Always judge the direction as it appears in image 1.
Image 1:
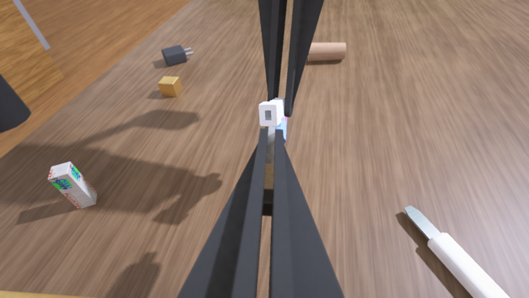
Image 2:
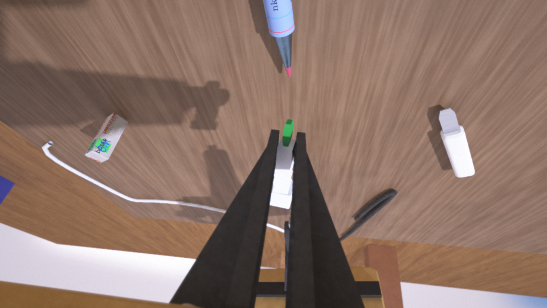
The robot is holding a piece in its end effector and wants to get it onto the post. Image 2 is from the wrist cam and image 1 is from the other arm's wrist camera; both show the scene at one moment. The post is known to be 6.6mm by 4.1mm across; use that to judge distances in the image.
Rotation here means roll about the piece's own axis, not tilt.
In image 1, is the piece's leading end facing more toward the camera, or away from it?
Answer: toward

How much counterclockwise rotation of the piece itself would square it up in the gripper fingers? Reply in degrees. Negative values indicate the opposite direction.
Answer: -7.8
